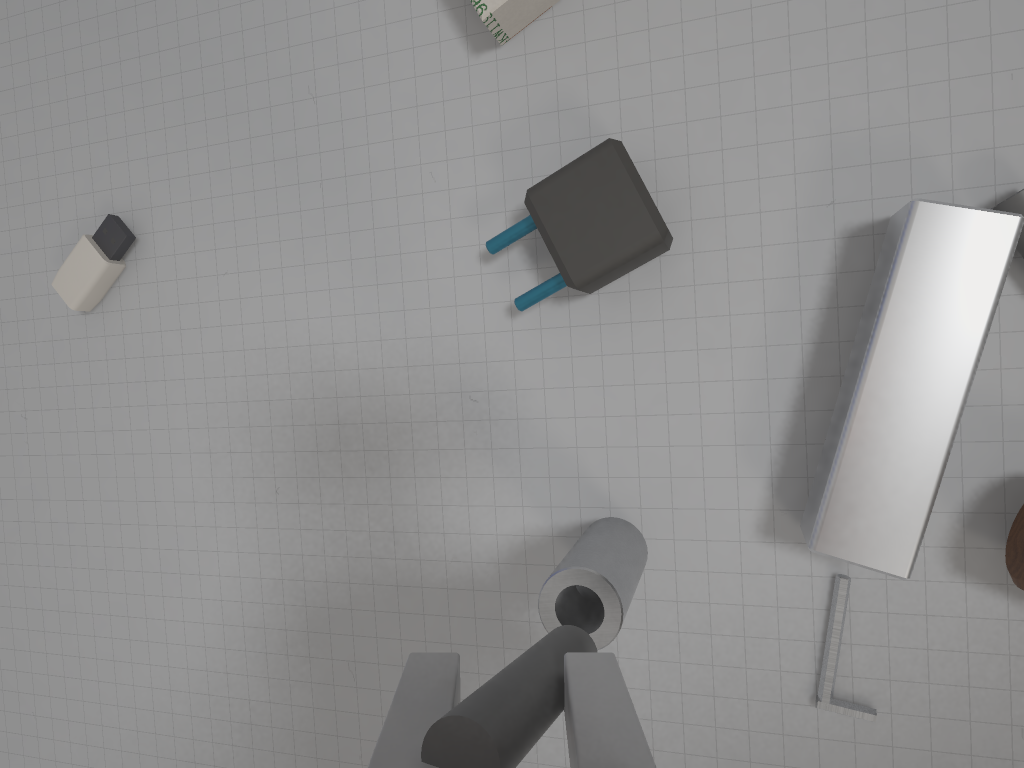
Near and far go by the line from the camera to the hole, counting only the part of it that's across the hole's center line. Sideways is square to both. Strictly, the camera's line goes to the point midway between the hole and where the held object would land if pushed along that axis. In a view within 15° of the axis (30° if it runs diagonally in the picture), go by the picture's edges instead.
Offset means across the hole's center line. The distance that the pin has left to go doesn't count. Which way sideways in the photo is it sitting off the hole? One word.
right
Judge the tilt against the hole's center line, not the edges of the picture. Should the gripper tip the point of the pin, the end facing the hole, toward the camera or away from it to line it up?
Toward the camera
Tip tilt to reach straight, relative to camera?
6° toward the camera.
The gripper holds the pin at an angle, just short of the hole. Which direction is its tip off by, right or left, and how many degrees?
Right, 7 degrees
